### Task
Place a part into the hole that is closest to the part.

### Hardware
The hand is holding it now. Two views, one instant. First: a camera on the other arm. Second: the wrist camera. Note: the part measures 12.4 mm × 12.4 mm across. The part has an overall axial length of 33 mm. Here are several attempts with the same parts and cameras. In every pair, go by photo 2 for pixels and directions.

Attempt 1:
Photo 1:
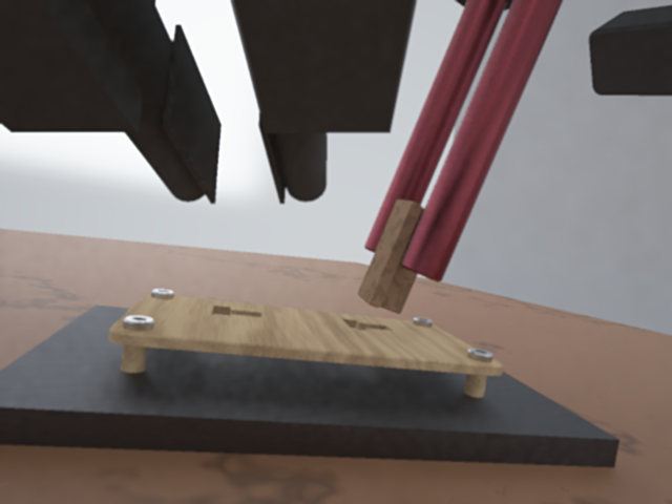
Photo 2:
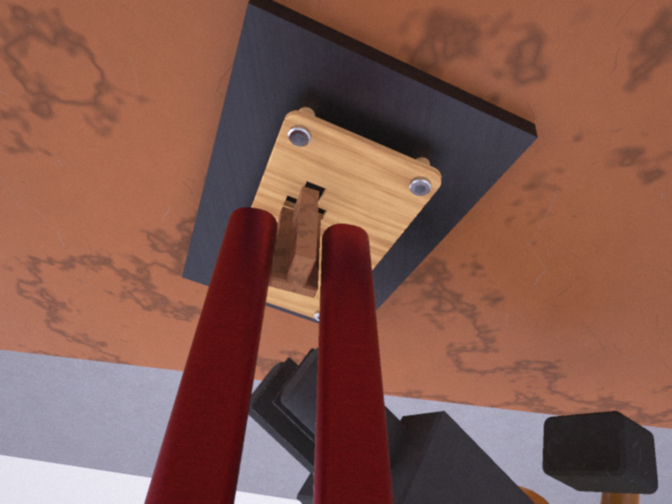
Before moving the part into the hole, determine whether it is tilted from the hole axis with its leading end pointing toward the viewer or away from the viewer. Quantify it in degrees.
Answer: 13° away
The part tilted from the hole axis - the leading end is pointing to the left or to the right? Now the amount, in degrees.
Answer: 6° left
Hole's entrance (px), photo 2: x=309, y=199

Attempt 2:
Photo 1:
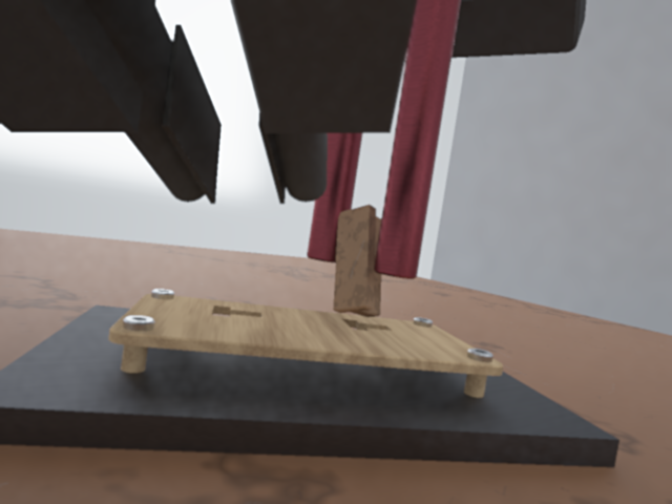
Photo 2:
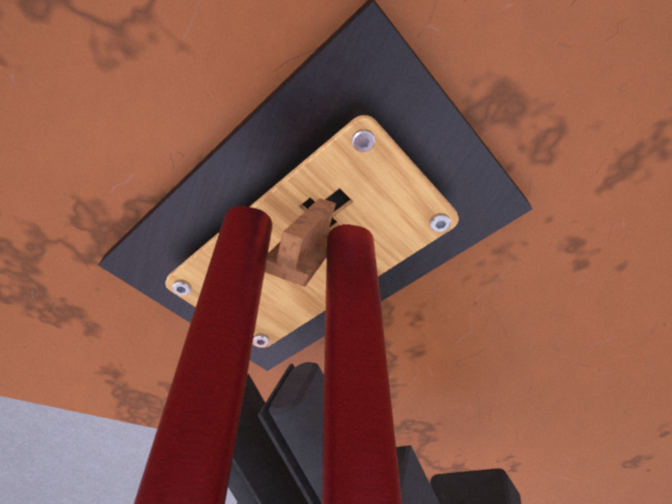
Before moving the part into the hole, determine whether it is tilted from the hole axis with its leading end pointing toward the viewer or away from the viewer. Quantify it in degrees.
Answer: 17° away
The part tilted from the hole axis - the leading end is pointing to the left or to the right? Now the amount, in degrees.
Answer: 15° right
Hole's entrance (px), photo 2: x=330, y=207

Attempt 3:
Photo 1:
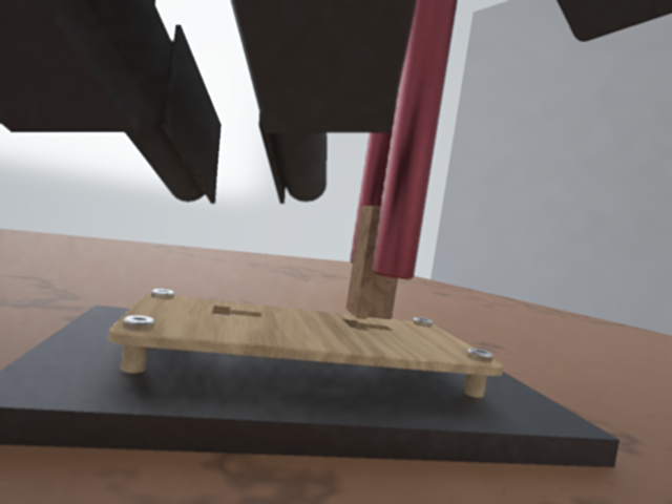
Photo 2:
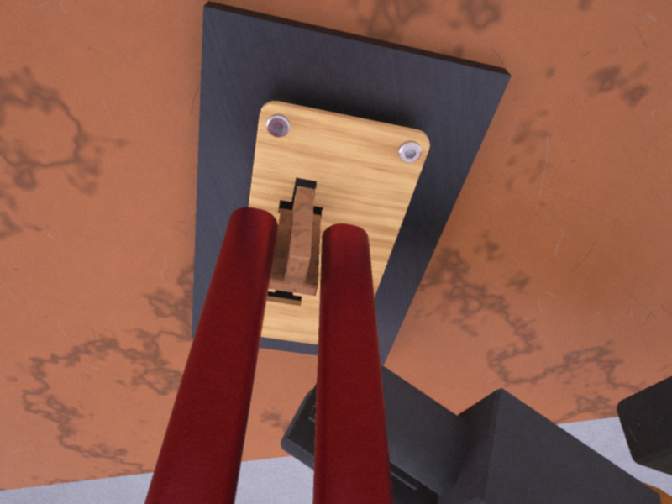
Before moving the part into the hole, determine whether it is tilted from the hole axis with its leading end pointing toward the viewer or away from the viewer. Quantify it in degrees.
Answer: 0°
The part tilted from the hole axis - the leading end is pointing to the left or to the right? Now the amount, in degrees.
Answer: 0°
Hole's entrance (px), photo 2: x=303, y=198

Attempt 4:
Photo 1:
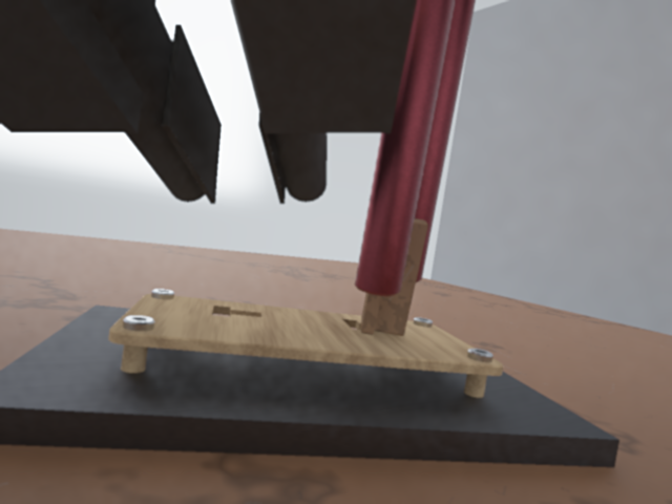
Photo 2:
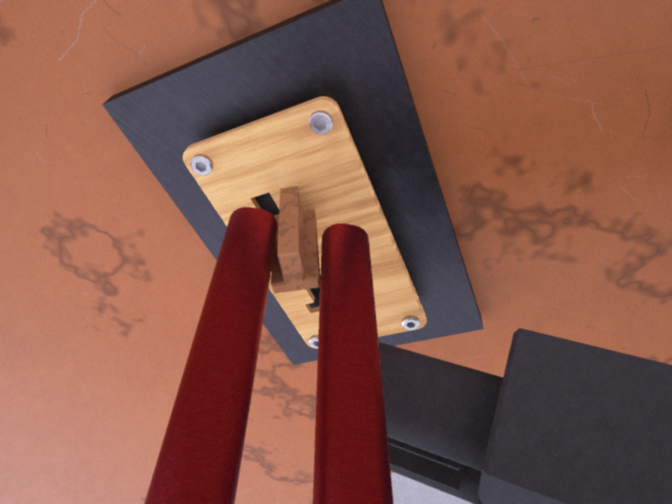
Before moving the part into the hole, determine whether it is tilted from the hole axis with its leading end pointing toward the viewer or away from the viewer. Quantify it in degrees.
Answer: 5° away
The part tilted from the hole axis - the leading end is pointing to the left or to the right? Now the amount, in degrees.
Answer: 7° left
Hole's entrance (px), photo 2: x=270, y=212
